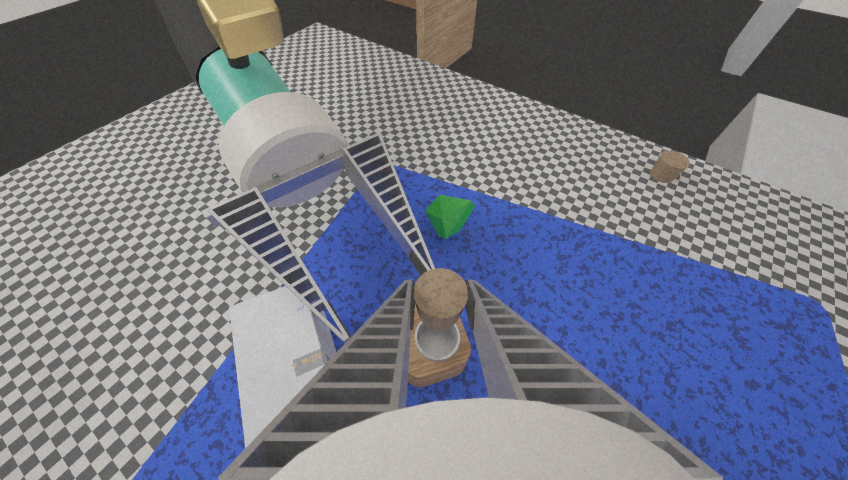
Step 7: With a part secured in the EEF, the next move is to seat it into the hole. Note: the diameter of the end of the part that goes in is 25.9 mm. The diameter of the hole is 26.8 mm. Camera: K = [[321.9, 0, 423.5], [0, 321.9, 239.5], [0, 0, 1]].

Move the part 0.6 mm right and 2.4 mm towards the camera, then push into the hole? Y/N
Yes. It's already straight, so go ahead.
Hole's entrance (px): [437, 335]
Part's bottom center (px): [439, 309]
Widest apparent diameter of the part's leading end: 42 px
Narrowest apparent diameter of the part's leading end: 39 px
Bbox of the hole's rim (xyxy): [417, 316, 457, 356]
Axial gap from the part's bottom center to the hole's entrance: 38.0 mm
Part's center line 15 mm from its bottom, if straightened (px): [440, 298]
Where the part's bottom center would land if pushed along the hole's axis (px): [436, 332]
